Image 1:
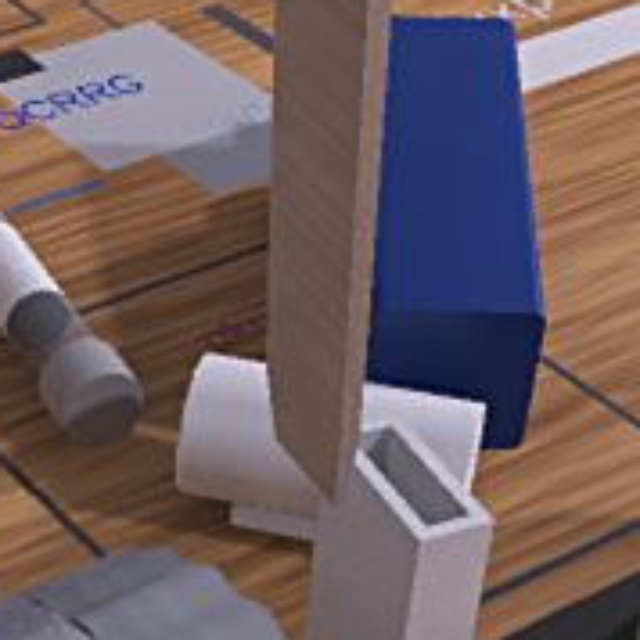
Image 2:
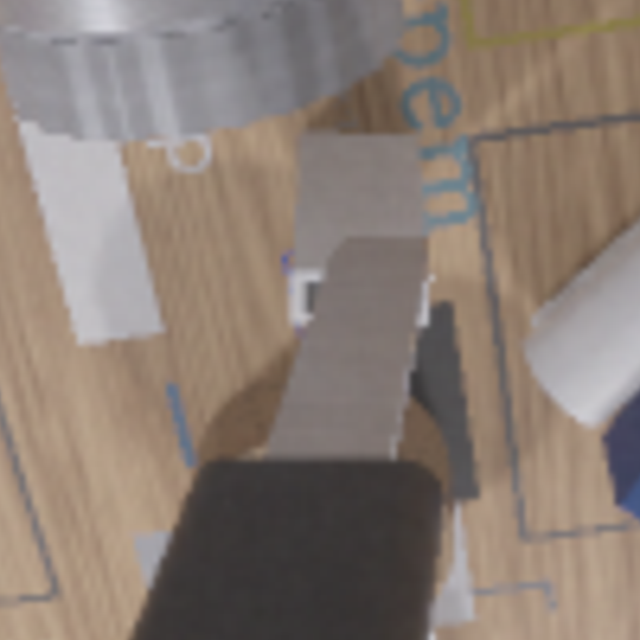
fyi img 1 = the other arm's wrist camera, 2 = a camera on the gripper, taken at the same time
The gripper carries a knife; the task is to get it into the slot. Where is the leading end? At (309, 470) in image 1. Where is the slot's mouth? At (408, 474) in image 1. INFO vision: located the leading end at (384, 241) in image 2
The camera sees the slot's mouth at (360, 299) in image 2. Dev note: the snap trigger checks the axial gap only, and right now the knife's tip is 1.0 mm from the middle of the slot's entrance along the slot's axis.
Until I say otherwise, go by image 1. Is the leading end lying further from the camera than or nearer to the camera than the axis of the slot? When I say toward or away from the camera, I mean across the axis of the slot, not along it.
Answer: nearer

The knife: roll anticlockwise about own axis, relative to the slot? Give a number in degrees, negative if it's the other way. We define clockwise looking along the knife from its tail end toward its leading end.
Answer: +6

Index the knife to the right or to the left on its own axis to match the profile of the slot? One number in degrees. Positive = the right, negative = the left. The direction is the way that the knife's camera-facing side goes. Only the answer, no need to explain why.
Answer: -6

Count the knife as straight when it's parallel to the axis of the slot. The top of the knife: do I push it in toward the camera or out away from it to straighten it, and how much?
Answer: Out away from the camera, 9 degrees

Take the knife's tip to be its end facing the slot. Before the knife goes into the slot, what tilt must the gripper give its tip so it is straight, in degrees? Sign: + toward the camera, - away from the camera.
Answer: +9°

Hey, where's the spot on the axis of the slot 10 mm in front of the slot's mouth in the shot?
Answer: (422, 381)

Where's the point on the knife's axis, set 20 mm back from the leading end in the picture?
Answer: (317, 298)

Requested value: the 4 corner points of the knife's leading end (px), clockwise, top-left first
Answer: (275, 439), (284, 435), (343, 502), (333, 506)

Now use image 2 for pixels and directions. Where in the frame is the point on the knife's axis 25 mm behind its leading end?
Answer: (364, 321)

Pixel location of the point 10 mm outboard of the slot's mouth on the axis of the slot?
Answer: (361, 340)

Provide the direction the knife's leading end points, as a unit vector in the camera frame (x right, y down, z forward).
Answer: [0.19, -0.45, 0.87]

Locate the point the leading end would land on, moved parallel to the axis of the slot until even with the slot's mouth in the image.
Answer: (384, 237)

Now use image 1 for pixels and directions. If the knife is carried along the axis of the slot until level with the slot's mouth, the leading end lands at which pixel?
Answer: (307, 479)
